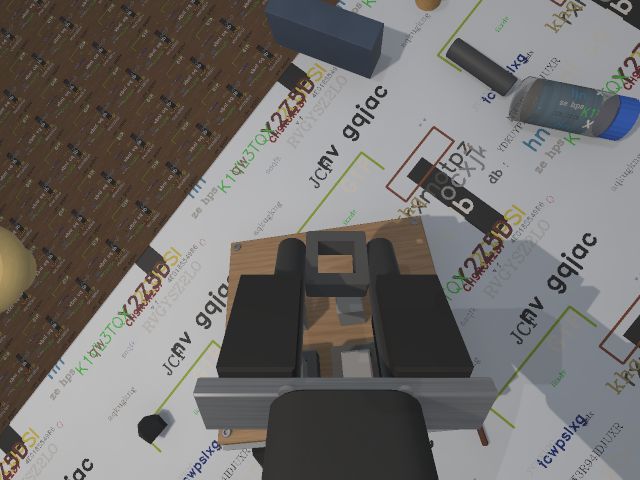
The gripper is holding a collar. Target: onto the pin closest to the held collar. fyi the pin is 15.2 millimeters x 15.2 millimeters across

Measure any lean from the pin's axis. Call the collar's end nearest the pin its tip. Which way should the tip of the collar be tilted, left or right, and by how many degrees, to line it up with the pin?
Right, 8.9 degrees

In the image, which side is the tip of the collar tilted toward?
Left

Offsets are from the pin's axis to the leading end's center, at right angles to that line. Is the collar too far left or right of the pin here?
left

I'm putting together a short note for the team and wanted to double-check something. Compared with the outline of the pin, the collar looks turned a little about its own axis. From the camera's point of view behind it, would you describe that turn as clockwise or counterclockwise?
Clockwise

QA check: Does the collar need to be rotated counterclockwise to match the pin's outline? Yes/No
Yes

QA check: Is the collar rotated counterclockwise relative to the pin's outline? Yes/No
No
